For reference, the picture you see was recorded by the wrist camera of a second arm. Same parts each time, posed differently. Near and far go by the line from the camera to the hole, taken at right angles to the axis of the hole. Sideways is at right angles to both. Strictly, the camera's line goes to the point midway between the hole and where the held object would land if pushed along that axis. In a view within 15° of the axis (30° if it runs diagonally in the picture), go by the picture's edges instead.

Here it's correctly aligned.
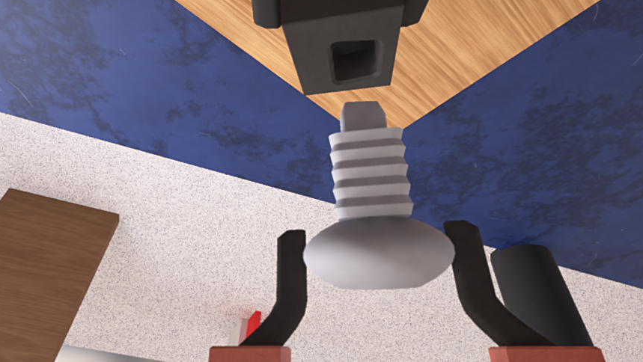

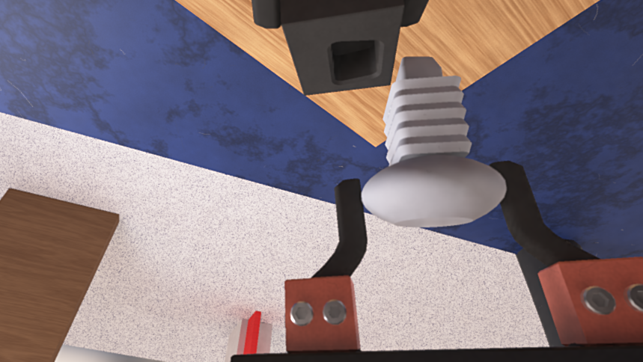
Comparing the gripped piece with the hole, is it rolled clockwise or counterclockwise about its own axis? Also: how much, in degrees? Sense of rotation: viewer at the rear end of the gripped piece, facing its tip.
2° clockwise

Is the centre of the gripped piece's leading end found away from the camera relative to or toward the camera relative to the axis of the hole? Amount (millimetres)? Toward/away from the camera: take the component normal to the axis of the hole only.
9.8 mm away
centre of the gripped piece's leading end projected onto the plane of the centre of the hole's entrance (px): (413,69)
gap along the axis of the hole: 0.3 mm

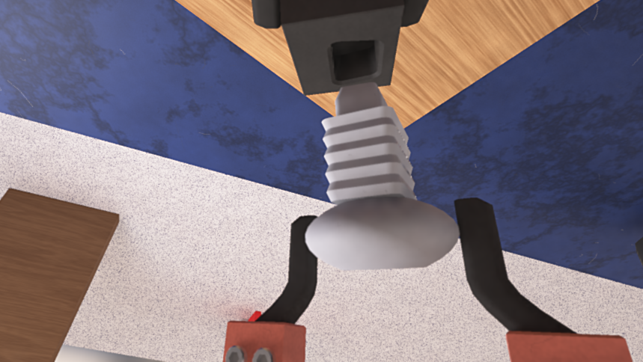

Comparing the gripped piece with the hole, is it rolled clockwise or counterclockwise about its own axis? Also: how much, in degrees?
15° counterclockwise

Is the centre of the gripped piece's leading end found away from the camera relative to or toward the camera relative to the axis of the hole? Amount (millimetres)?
1.8 mm toward
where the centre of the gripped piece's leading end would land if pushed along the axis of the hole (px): (360,59)
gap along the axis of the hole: 11.5 mm

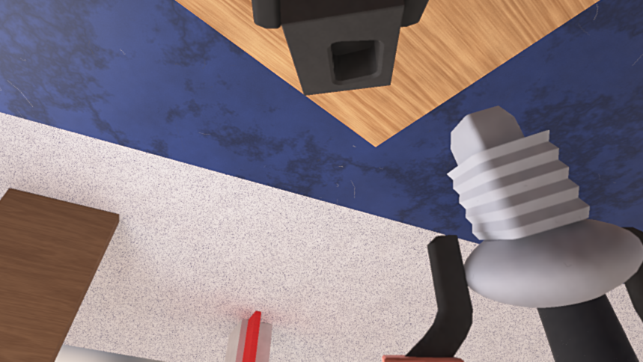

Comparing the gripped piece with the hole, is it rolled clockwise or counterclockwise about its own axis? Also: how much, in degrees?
0°
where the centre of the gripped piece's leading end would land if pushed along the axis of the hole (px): (461,54)
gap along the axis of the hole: 20.2 mm

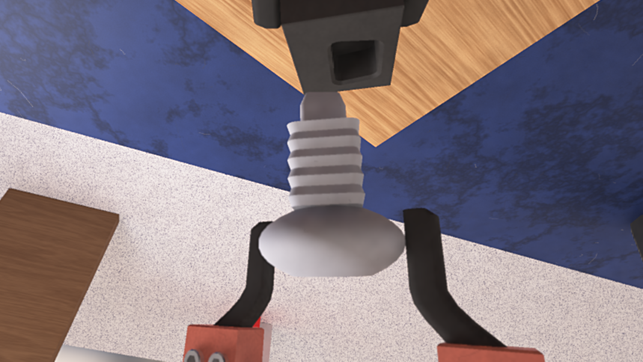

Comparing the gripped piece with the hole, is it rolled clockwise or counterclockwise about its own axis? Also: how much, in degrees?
1° clockwise

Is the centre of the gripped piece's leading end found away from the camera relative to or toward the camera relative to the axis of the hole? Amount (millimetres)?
2.1 mm toward
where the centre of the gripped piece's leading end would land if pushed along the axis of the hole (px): (321,64)
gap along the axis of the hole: 12.8 mm

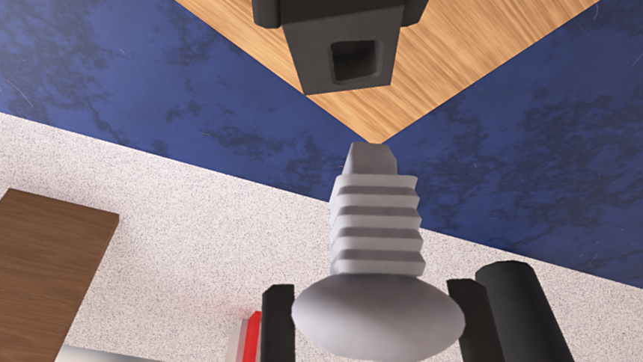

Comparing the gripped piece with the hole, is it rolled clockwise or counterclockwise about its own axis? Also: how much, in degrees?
9° clockwise

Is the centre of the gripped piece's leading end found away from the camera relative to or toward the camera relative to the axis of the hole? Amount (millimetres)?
3.4 mm toward
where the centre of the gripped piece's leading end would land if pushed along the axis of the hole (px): (355,57)
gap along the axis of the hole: 29.2 mm

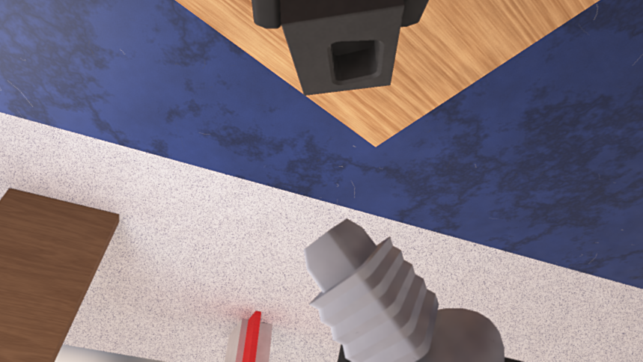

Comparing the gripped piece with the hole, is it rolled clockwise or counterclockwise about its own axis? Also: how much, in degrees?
23° counterclockwise
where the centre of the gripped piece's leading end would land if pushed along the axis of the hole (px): (316,67)
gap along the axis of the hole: 48.5 mm
